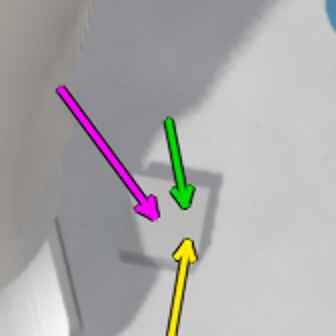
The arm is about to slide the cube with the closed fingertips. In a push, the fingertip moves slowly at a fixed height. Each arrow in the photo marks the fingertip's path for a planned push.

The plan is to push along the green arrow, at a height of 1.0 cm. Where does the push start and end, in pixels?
From (168, 121) to (185, 205)

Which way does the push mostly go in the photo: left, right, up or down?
down

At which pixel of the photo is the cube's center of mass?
(163, 226)

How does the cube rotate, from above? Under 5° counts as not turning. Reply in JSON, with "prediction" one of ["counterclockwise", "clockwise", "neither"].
{"prediction": "clockwise"}
